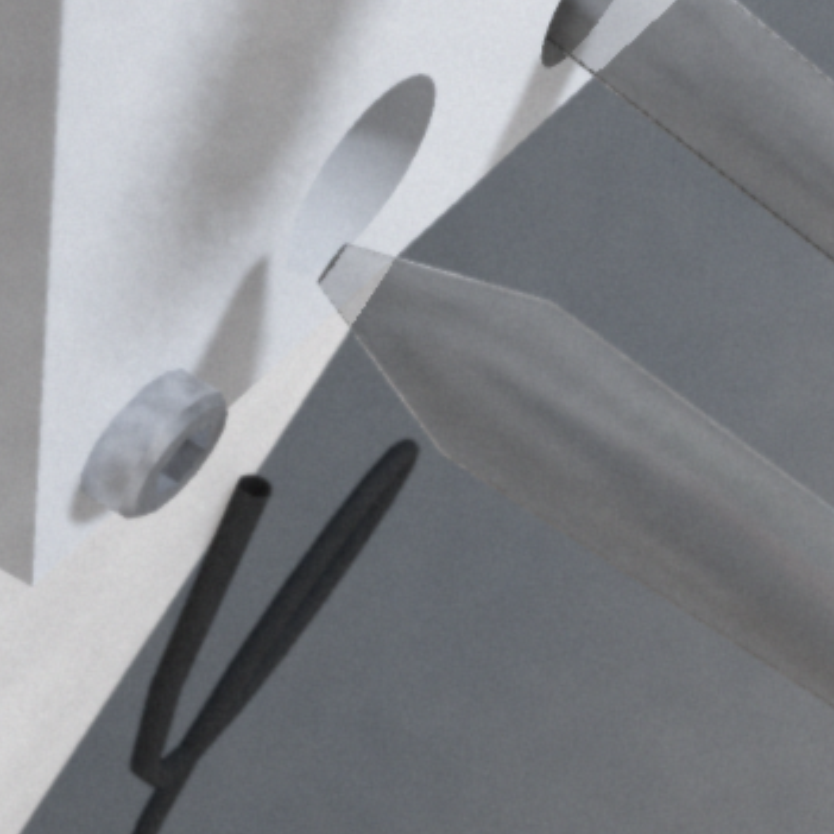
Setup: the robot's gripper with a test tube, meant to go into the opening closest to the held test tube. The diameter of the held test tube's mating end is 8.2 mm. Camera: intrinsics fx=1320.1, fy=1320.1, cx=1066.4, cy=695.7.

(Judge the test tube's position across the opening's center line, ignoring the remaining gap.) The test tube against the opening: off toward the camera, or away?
toward the camera
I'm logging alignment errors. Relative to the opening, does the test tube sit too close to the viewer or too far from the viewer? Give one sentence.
It sits too close to the viewer.
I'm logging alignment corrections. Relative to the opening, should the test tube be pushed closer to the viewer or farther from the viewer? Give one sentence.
It should be pushed farther from the viewer.
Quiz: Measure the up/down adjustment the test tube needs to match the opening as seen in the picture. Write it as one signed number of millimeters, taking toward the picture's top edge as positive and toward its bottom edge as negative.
+3.8 mm
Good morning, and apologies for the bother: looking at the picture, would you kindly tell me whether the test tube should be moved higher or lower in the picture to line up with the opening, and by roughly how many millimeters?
Higher, by 3.8 mm
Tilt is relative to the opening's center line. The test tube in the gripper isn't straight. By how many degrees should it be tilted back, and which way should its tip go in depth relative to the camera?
9°, tip away from the camera
